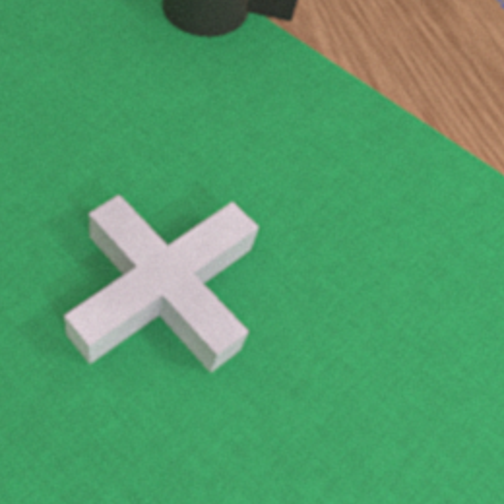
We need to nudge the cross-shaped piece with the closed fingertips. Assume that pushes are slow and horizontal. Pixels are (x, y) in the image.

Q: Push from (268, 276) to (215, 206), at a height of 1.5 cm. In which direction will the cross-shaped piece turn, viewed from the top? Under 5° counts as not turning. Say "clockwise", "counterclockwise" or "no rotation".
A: counterclockwise
